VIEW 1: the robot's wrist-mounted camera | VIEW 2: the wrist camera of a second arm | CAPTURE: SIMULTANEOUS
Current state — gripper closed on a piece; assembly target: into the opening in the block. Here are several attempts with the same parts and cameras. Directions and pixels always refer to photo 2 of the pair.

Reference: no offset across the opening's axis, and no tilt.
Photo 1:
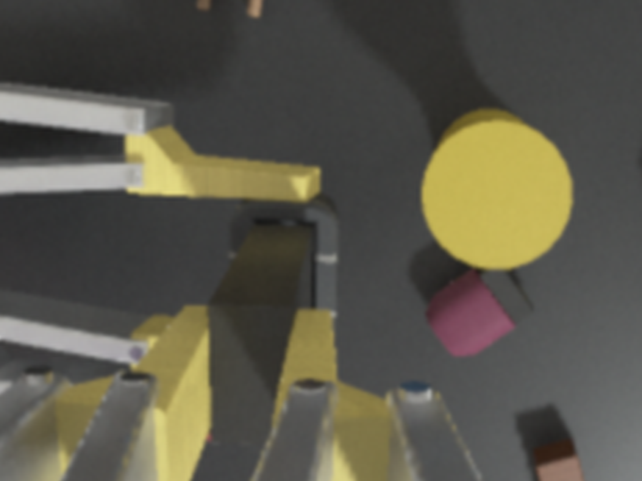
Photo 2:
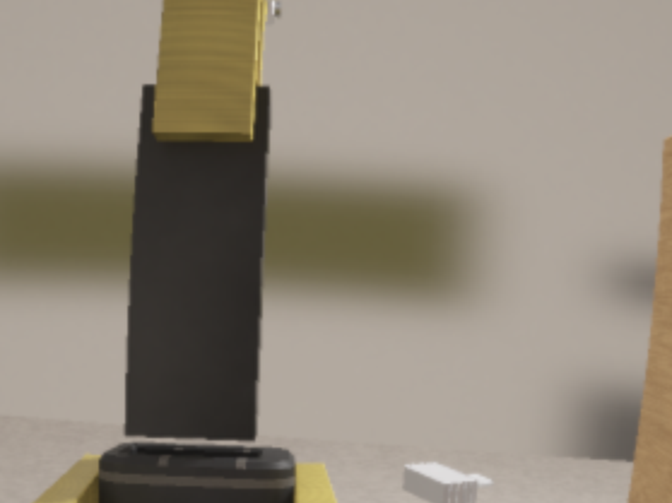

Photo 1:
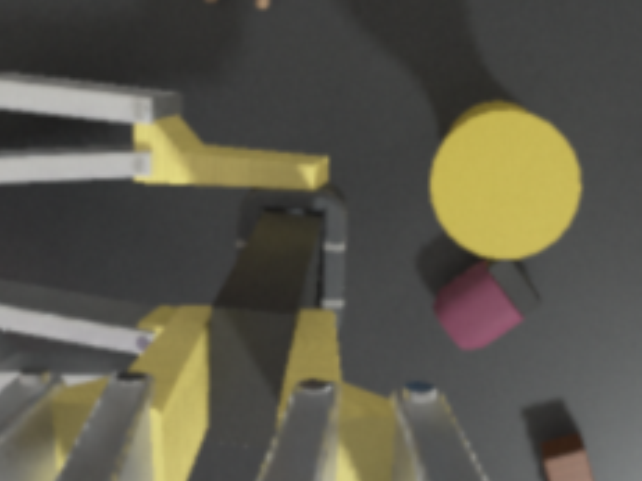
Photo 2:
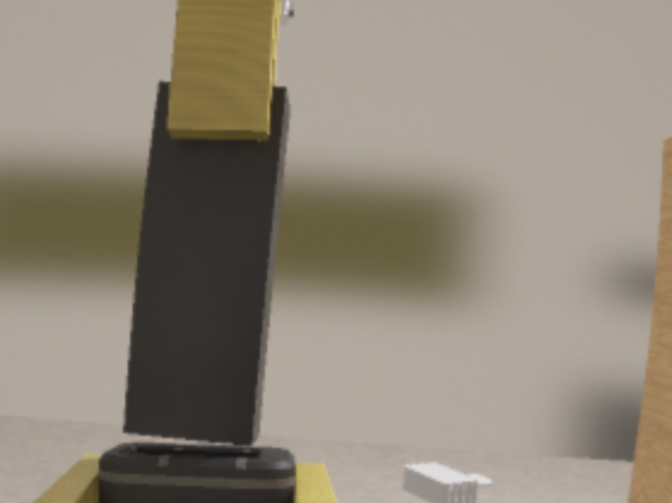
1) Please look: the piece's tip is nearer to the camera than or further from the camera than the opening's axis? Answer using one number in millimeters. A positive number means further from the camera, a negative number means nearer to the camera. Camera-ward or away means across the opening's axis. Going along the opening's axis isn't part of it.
-0.2
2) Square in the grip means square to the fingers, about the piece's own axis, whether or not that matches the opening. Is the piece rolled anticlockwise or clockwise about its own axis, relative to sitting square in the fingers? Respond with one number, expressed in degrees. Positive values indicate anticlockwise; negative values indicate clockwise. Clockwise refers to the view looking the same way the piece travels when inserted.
-4
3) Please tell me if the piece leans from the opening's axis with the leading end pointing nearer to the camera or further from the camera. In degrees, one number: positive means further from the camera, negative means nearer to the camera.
2
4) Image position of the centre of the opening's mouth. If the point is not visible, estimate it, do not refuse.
(193, 450)

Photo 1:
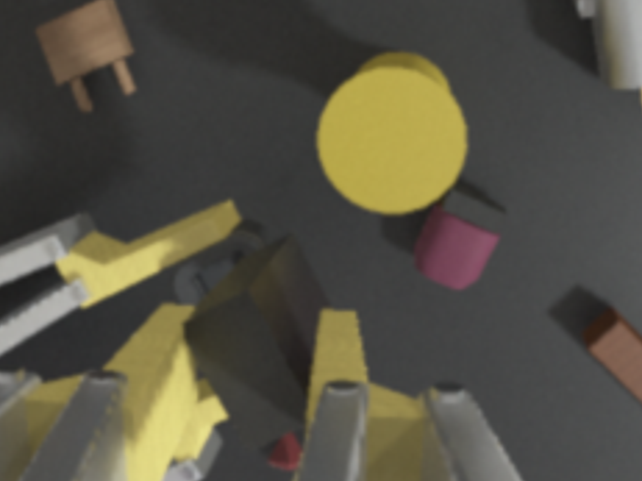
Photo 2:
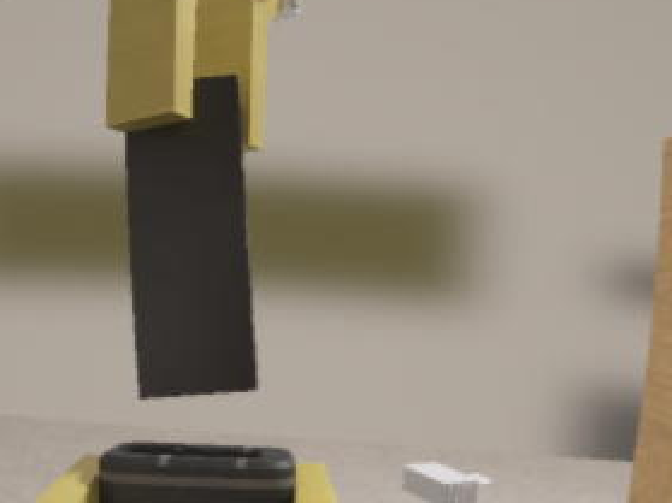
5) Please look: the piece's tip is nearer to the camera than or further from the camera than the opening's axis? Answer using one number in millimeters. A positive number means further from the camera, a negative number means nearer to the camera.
18.1
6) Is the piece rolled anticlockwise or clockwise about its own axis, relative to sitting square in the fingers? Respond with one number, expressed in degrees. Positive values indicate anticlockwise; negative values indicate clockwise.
29
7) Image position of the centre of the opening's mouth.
(193, 450)

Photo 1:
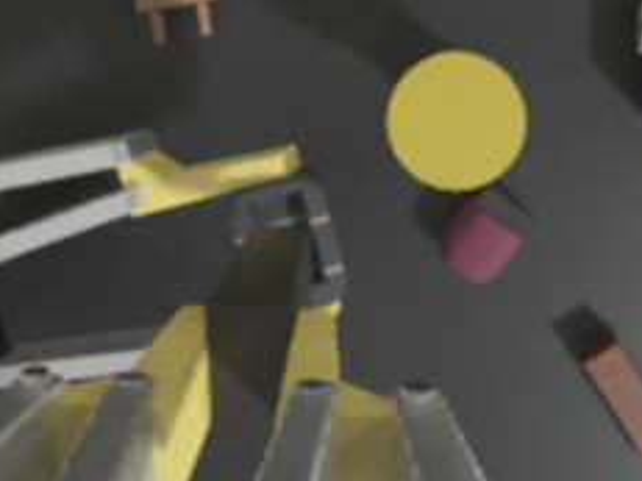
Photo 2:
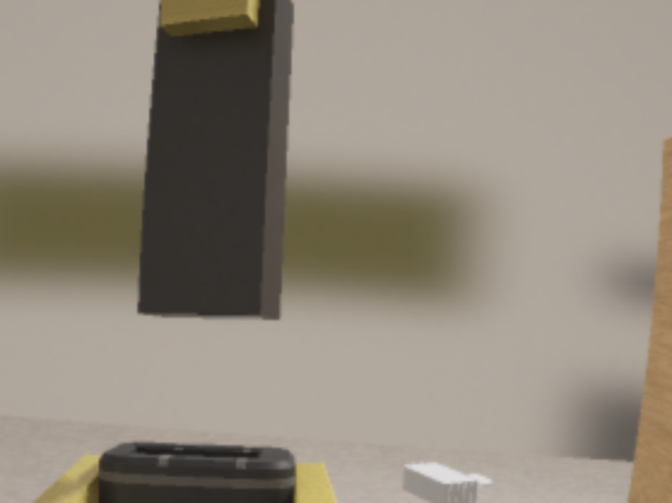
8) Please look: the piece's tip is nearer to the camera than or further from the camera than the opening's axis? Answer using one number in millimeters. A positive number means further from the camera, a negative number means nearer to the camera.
0.4
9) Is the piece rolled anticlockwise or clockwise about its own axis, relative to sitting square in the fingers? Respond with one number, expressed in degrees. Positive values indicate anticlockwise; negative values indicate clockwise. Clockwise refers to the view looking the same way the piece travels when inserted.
2
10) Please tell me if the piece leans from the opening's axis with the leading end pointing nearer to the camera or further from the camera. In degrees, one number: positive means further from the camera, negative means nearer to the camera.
0
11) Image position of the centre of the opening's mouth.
(193, 450)

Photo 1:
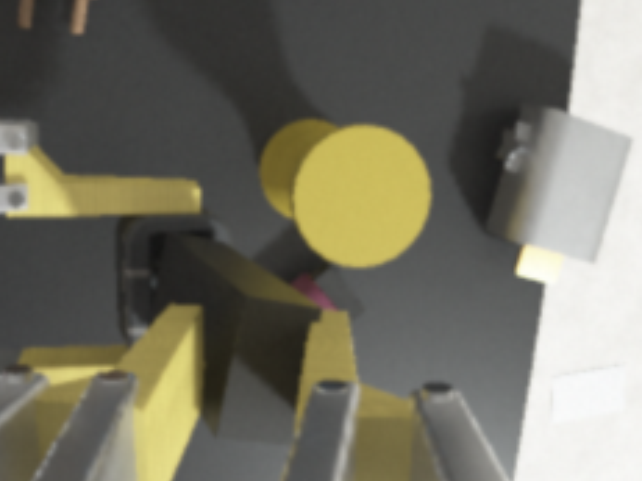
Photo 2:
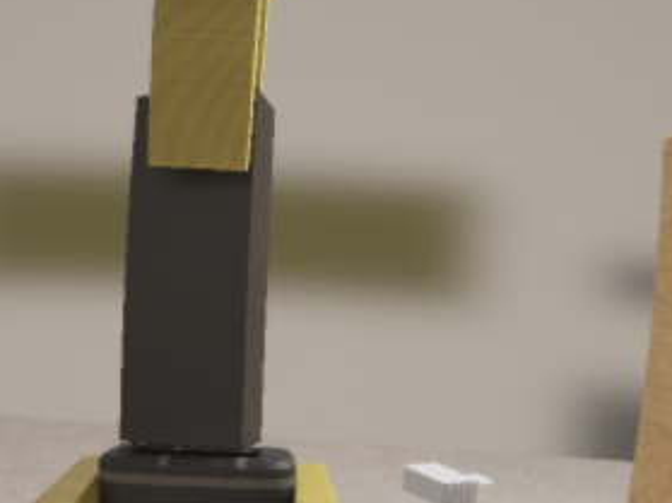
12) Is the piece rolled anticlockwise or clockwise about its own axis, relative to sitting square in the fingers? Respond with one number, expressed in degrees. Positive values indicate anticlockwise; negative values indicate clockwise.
-13
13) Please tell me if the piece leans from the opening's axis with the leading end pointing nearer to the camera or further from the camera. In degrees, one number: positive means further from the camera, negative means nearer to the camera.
0
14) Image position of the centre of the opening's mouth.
(193, 450)
